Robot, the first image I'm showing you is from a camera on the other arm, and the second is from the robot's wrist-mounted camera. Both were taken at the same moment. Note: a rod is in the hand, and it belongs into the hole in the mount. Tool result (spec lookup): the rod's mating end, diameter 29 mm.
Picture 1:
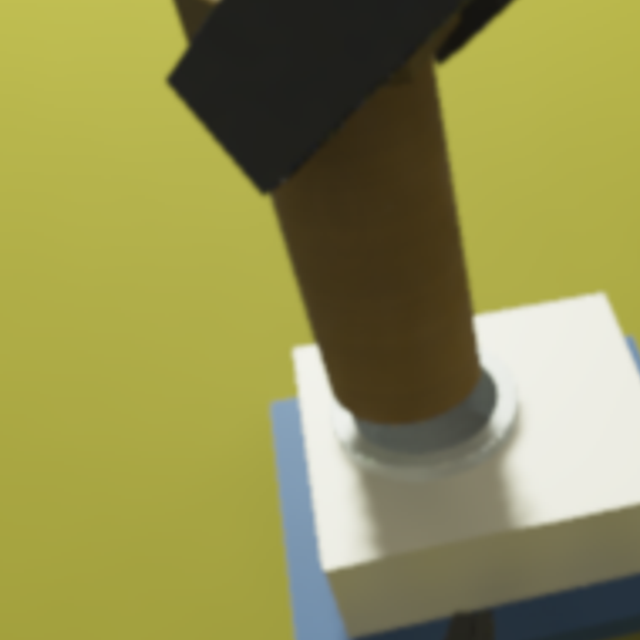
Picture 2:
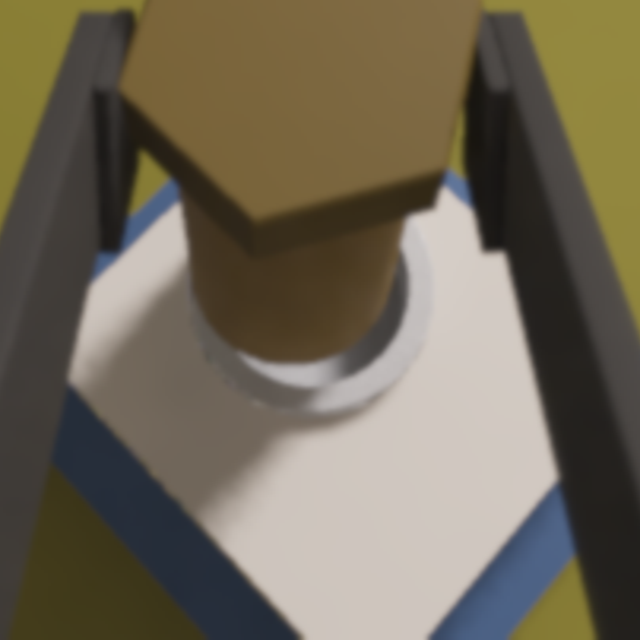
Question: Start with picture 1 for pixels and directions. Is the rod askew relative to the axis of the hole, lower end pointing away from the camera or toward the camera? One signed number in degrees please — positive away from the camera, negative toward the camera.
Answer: -2
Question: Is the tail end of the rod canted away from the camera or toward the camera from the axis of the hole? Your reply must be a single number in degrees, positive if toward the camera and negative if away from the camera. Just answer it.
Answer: -2
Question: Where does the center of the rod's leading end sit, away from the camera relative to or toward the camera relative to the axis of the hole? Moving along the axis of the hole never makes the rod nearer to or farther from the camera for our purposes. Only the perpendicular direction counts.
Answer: toward
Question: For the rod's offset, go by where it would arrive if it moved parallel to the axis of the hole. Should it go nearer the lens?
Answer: No
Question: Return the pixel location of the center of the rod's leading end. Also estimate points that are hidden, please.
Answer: [407, 378]
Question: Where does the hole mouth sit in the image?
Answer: [424, 399]
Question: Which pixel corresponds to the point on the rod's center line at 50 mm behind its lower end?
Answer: [350, 132]
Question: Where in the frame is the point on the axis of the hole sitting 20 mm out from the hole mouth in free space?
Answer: [409, 319]
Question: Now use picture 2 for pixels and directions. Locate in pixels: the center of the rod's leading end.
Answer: [290, 266]
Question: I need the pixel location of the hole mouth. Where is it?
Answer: [311, 282]
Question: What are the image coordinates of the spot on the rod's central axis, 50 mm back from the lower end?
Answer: [297, 137]
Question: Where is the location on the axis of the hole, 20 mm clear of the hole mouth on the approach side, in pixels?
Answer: [313, 247]
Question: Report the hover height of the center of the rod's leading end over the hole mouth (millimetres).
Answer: 7.7 mm
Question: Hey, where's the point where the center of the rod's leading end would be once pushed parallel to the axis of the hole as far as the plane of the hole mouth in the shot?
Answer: [290, 279]
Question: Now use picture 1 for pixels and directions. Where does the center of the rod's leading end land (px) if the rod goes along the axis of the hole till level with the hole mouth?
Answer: [413, 407]
